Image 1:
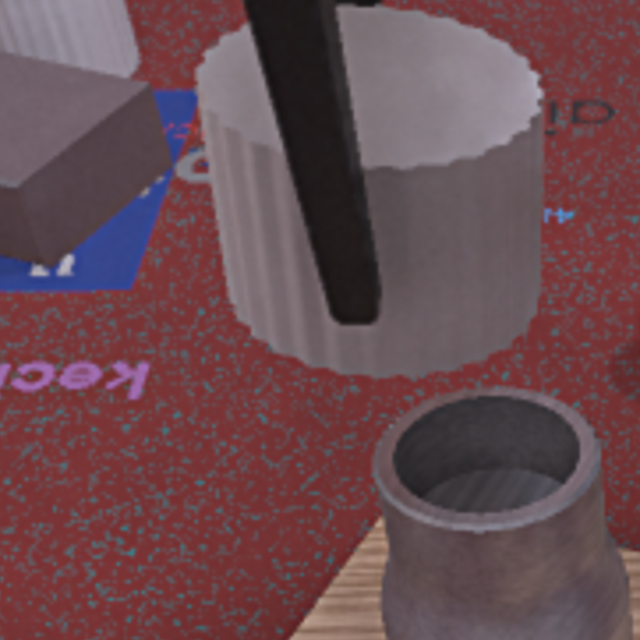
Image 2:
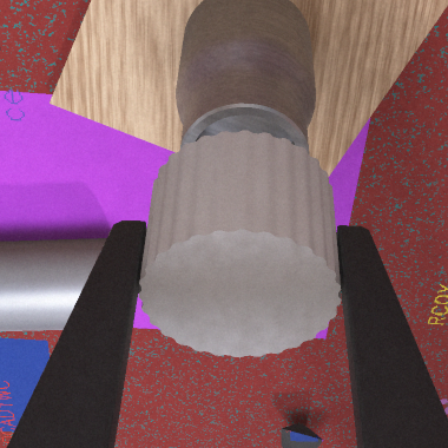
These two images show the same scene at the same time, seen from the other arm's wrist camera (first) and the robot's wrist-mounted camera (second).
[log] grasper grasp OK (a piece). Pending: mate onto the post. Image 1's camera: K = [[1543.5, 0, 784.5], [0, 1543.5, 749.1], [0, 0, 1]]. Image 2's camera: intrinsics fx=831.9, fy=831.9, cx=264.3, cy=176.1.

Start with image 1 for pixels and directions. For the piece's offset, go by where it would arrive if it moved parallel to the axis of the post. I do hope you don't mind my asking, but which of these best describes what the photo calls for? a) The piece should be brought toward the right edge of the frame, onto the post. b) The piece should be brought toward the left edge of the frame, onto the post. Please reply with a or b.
a

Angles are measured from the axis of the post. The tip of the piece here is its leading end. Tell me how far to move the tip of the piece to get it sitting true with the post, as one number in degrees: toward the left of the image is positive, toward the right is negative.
-5°

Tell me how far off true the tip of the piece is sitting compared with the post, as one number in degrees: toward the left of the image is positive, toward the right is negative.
5°

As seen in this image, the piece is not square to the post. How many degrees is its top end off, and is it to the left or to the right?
5 degrees, to the right
